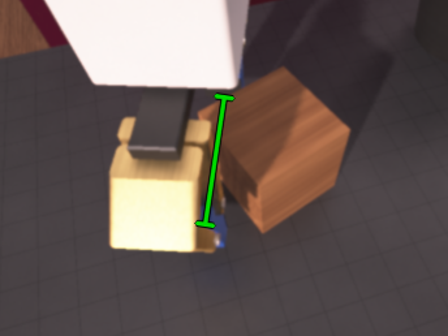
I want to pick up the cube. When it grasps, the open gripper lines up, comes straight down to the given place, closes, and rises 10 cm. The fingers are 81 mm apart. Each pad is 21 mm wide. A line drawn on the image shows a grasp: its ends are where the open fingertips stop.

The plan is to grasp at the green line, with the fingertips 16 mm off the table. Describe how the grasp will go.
It slips out of the fingers as they lift.
